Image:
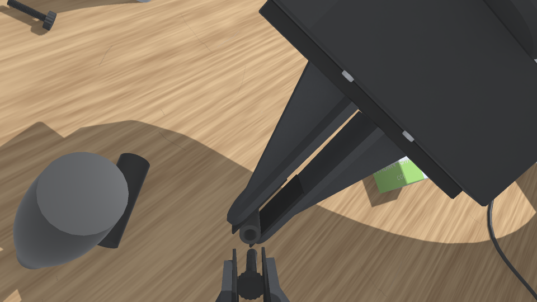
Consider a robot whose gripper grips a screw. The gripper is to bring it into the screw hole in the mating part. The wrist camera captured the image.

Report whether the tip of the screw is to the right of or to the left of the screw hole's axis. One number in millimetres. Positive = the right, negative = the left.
0

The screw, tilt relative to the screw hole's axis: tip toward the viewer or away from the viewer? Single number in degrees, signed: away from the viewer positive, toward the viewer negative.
-1

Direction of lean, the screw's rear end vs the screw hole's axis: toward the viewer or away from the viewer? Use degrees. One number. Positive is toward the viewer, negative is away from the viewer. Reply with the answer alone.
-1

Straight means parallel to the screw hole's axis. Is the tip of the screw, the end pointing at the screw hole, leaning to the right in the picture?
Yes

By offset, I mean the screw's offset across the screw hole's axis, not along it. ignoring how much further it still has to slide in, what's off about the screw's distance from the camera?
it's too far

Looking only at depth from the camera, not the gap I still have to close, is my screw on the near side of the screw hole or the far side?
It's on the far side.

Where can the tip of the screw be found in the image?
x=252, y=252

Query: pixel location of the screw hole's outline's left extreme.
x=243, y=235

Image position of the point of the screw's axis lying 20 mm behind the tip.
x=250, y=286

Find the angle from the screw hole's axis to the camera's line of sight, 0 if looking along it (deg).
30 degrees

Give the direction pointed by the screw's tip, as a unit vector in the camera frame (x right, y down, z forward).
[-0.01, -0.34, 0.94]

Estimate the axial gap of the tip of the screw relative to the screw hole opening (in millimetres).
11 mm

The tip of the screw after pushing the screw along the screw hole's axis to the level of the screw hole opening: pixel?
x=251, y=237

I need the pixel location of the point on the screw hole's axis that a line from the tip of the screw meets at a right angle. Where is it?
x=250, y=250
